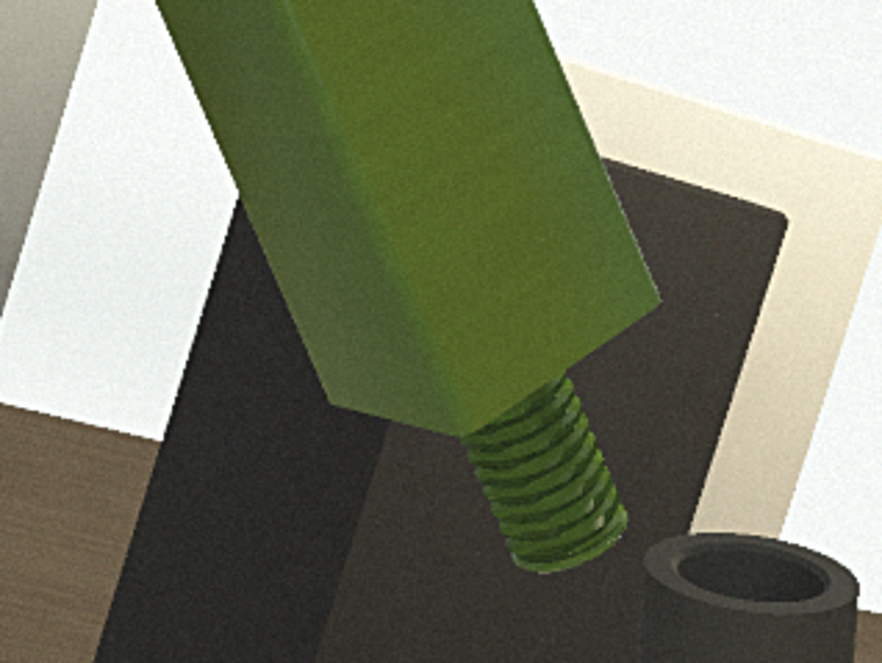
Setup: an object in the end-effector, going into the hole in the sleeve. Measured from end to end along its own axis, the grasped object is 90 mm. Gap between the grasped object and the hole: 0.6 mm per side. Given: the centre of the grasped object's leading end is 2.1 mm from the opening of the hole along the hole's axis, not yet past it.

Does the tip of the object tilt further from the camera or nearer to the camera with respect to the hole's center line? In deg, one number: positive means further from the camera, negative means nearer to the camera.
10
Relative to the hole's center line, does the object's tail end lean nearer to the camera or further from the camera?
Nearer
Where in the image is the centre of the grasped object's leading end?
(570, 538)
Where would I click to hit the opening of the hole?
(750, 571)
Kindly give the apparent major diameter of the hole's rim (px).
147 px
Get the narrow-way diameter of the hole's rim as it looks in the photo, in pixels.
52 px
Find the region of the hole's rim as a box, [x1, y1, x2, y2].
[677, 544, 823, 599]
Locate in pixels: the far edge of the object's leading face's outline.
(571, 509)
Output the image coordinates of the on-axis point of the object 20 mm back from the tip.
(475, 316)
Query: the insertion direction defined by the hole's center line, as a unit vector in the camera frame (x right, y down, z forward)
[-0.03, 0.99, 0.13]
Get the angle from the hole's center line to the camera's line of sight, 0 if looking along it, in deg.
69 degrees
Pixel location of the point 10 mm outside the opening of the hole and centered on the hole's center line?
(758, 448)
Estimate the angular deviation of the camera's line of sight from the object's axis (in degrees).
63 degrees
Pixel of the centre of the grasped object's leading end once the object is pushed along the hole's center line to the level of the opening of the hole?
(569, 564)
